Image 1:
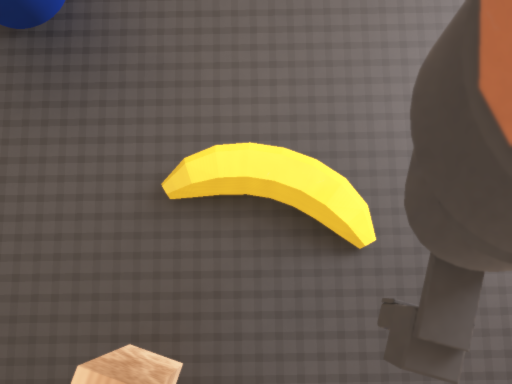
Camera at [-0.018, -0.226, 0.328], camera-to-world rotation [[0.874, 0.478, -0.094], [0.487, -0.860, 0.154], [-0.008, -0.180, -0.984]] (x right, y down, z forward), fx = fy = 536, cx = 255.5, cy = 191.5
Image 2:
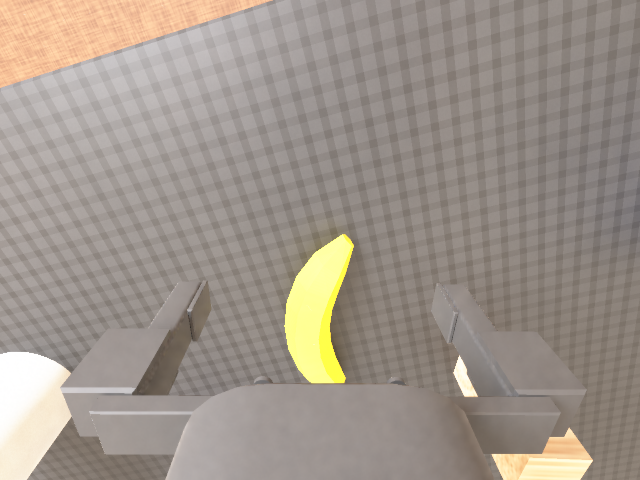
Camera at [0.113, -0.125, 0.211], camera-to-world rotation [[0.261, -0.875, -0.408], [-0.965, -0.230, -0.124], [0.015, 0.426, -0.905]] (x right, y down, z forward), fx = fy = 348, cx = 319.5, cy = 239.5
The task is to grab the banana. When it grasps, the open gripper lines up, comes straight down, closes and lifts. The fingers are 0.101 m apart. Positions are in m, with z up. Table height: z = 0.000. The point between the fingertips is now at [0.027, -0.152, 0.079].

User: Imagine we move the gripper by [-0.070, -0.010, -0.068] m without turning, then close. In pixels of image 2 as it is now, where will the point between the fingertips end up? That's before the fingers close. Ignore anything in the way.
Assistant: [308, 323]

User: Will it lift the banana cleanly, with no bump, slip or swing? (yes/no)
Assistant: yes
